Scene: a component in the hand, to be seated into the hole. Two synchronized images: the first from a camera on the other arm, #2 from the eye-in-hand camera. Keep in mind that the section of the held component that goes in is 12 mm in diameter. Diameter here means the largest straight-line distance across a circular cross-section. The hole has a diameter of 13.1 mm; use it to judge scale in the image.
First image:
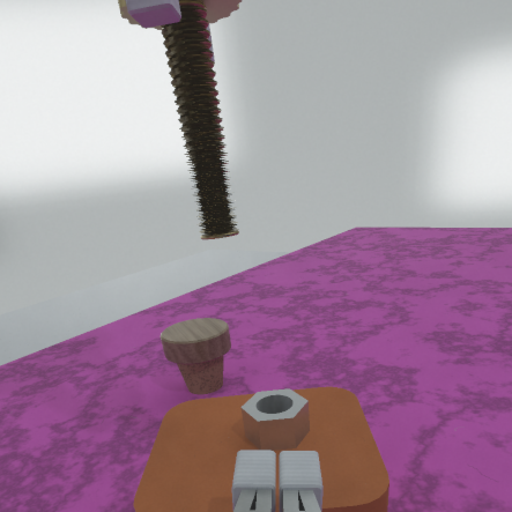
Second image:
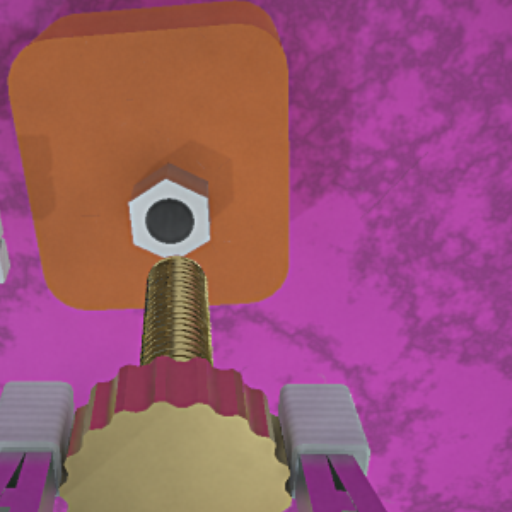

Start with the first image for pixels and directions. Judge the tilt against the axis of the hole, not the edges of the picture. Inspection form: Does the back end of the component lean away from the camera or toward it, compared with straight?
The back end leans 3° away from the camera.

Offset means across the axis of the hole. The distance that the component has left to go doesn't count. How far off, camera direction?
6 mm too far from the camera.

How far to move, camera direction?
6 mm toward the camera.

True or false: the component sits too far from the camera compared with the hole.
True

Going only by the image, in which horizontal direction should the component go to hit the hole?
Rightward

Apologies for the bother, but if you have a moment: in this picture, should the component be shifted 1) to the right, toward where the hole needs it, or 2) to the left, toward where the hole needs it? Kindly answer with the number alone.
1
